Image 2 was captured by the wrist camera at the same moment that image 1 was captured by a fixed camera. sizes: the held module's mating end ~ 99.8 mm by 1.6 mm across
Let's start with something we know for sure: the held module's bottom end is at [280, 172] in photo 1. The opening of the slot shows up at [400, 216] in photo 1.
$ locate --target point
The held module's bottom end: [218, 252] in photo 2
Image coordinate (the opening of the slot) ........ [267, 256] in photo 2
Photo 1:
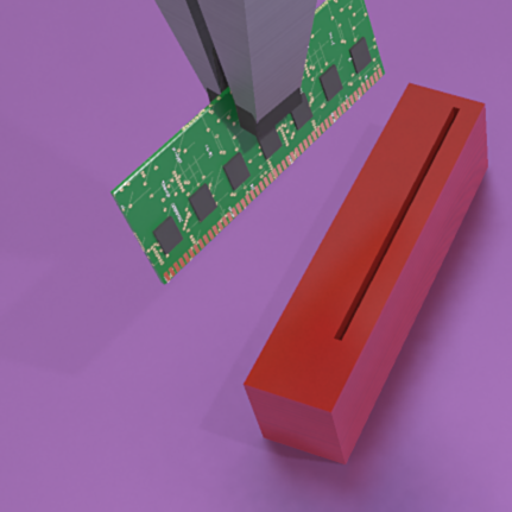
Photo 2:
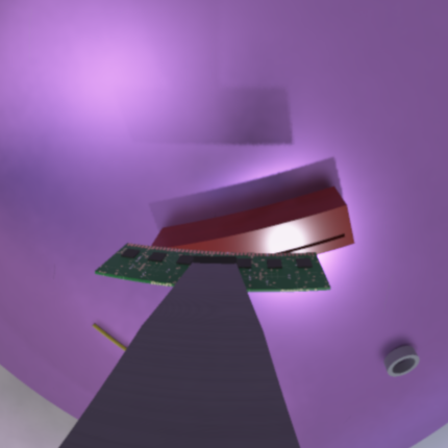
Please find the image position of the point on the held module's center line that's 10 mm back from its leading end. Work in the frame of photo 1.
[270, 150]

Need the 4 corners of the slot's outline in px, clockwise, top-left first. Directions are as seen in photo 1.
[451, 109], [458, 111], [343, 336], [335, 334]

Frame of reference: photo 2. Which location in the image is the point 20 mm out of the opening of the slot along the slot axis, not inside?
[267, 273]

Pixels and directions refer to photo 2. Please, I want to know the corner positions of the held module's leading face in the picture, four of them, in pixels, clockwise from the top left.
[131, 243], [310, 252], [310, 254], [132, 245]

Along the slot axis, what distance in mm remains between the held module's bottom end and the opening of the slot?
34.0 mm

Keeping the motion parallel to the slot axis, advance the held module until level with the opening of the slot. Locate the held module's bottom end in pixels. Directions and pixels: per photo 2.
[224, 225]

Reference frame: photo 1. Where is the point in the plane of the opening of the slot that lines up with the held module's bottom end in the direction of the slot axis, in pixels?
[296, 236]

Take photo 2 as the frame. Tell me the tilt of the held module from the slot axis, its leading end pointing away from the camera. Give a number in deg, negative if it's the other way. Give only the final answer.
8

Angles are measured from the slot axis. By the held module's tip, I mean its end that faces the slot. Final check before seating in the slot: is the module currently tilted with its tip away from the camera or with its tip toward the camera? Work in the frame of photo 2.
It is tilted with its tip 8° away from the camera.

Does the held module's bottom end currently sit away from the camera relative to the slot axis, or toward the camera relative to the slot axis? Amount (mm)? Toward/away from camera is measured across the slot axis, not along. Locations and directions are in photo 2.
21.1 mm toward

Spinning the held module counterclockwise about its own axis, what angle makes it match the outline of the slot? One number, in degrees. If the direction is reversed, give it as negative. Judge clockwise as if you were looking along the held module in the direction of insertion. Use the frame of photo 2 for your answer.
16

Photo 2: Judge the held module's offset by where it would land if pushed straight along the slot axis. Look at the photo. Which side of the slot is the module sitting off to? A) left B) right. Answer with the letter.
A
